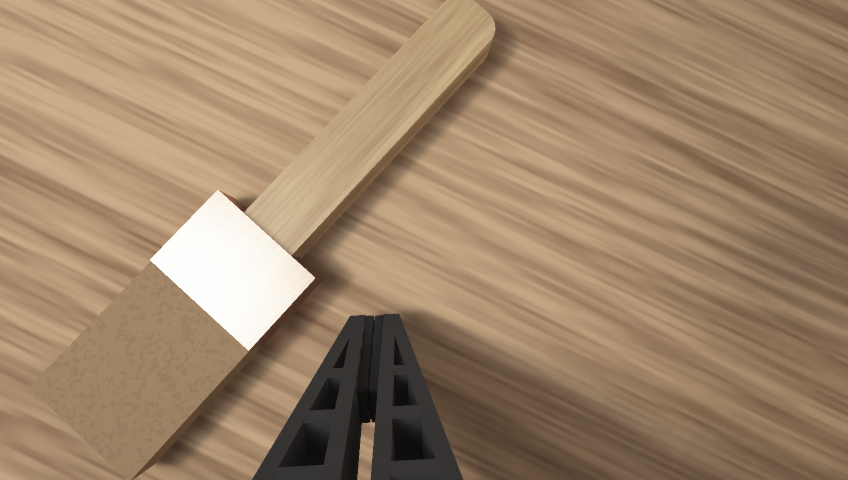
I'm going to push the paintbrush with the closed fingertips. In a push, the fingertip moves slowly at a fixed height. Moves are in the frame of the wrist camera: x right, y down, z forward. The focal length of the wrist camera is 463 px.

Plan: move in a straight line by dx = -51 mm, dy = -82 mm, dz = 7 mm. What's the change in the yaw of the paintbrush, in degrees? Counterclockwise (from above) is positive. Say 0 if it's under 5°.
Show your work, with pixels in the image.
The push goes from (375, 329) to (205, 48).
In the image, it goes mostly up.
The center of mass is at (269, 240).
The push's line passes right of the center of mass.
Pushing up, right of the center of mass, turns it counterclockwise.
Answer: 34
